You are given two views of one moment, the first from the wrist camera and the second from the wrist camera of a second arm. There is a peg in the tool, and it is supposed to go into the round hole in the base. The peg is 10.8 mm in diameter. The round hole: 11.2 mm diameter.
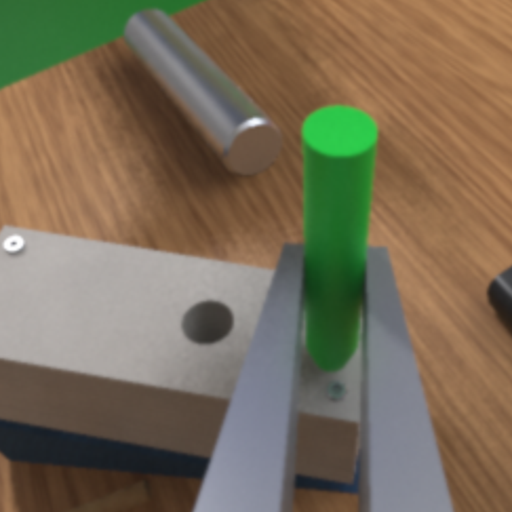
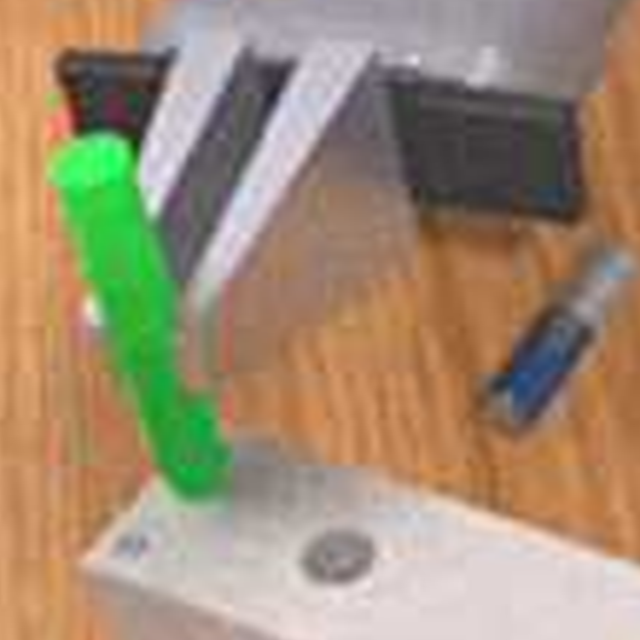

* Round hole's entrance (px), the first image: (207, 322)
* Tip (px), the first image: (331, 357)
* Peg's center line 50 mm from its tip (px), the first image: (337, 193)
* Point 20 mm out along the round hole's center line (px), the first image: (196, 265)
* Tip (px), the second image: (199, 487)
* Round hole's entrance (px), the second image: (338, 557)
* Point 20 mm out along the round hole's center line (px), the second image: (312, 460)
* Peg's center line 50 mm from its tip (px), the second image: (114, 236)
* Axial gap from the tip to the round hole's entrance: 0.2 mm
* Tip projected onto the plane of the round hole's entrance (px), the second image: (199, 488)
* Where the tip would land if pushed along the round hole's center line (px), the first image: (331, 357)
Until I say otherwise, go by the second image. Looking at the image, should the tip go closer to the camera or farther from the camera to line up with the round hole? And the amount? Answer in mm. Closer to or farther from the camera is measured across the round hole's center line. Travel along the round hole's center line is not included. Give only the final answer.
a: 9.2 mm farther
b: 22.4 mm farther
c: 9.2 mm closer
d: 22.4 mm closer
d
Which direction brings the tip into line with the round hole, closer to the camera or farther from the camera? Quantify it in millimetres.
Closer, 22.4 mm
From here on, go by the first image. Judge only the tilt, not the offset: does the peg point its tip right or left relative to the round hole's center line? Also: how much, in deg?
0 degrees
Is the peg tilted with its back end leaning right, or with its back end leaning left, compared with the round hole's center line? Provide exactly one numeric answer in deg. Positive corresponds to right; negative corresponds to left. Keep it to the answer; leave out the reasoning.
0
